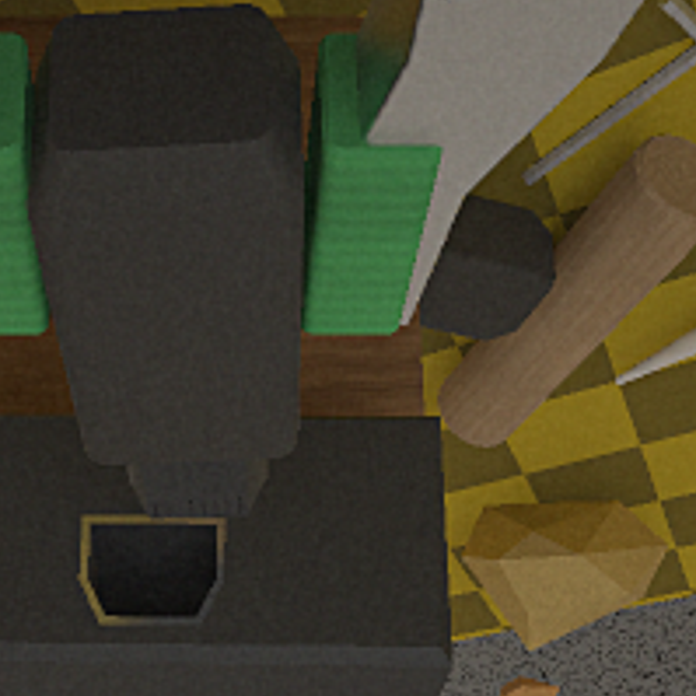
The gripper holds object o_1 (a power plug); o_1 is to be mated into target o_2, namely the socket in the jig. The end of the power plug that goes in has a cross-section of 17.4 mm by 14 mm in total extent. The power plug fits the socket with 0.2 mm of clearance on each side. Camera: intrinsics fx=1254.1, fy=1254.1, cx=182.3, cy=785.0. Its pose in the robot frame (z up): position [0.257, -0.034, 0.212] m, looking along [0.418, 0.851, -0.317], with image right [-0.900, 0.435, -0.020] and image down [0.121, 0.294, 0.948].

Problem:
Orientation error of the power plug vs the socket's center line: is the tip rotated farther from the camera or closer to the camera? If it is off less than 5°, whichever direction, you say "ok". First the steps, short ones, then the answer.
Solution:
Tip at (198, 470)
50 mm back along its center line: (166, 146)
If it were straight, that would be at (195, 155)
The difference has a component of 10.8 px farther from the camera
At about 8.91 px/mm, that's 10.8 / 8.91 = 1.2 mm
Its back end leans asin(1.2 / 50) = 1° that way, so its tip points closer to the camera
Answer: ok
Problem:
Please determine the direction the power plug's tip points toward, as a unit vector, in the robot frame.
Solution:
[0.37, 0.93, 0.02]
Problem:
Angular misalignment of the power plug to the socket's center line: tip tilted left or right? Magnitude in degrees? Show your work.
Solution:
Tip at (198, 470)
50 mm back along its center line: (166, 146)
If it were straight, that would be at (195, 155)
The difference has a component of 28.3 px left
At about 11.31 px/mm, that's 28.3 / 11.31 = 2.5 mm
Its back end leans asin(2.5 / 50) = 3° that way, so its tip points right
Answer: 3° right
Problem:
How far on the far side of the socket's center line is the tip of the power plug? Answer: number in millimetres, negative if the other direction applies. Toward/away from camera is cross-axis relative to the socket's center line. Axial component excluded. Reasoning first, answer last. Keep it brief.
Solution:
Tip at (198, 470), socket at (152, 569)
Gap along the axis ≈ 17.2 mm
Pushed straight in, it lands at (199, 538)
Its miss has a component of 28.6 px farther from the camera
Scale that way ≈ 6.42 px/mm
Offset = 28.6 / 6.42 = 4.5 mm
Answer: 4.5
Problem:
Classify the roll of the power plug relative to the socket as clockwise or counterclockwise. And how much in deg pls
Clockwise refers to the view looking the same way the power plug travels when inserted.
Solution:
1° counterclockwise
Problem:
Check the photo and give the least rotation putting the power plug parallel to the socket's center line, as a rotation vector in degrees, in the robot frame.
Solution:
[-1, 1, -3]
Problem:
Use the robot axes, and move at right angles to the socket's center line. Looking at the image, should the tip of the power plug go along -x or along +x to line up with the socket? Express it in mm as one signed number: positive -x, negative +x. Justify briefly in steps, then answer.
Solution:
Move right ≈ -6.8 mm, along [-0.91, 0.42, -0.06]
Move farther from the camera ≈ -4.5 mm, along [0.06, -0.03, -1.00]
x: -6.8 × -0.91 + -4.5 × 0.06 = 5.9 mm
Answer: -5.9
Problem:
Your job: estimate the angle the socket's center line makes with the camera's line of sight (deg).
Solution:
28
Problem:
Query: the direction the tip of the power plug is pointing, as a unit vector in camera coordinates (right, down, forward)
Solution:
[0.07, 0.34, 0.94]
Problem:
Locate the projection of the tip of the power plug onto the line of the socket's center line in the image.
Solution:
(146, 503)
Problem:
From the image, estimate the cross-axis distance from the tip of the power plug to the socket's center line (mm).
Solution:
8.1
